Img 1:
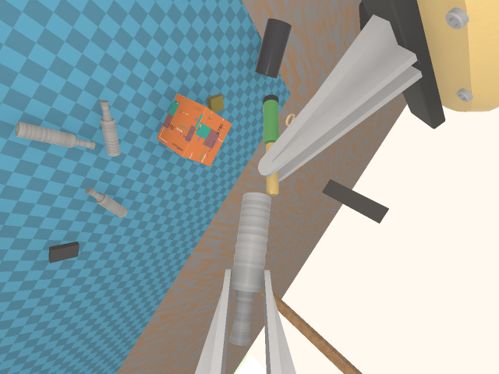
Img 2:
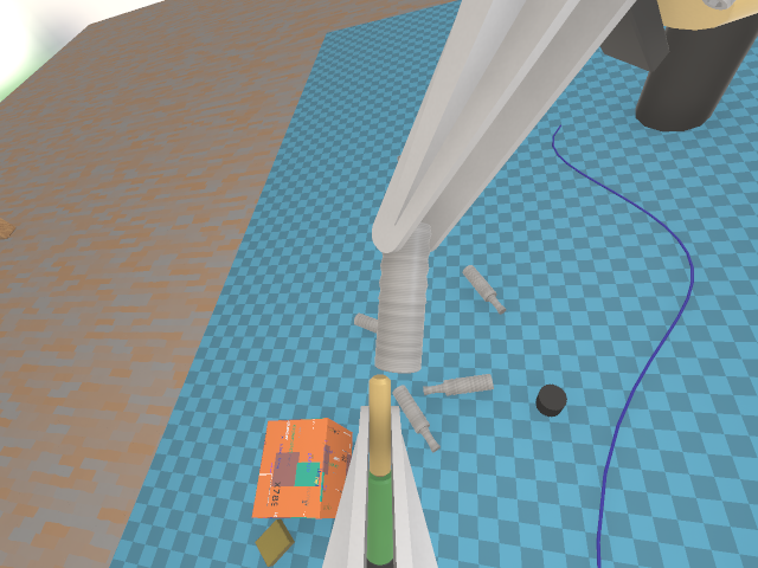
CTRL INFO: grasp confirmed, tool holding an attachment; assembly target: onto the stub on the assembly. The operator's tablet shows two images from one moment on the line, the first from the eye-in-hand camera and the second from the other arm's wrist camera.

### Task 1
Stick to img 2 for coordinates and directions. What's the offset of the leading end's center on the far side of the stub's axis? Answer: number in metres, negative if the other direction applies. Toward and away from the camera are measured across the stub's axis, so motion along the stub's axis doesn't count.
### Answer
0.0050
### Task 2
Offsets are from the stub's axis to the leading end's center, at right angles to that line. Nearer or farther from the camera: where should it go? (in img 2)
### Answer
nearer
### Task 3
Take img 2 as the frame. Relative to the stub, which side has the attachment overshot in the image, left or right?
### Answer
Right
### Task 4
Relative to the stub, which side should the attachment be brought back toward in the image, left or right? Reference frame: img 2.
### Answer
Left
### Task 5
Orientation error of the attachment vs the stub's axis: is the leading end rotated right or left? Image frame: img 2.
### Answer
Left
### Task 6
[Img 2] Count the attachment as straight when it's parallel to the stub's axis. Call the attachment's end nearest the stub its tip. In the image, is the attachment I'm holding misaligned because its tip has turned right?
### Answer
No
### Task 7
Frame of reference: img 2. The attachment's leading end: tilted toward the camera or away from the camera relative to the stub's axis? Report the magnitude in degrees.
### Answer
Toward, 5°
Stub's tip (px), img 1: (272, 195)
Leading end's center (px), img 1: (257, 196)
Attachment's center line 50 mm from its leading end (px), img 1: (241, 324)
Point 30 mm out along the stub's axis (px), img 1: (273, 266)
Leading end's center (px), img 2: (397, 367)
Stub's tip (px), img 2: (380, 376)
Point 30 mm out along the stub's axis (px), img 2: (380, 258)
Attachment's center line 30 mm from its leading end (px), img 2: (405, 255)
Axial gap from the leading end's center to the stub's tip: 0.0008 m
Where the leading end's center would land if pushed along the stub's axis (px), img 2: (397, 370)
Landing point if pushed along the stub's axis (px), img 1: (257, 194)
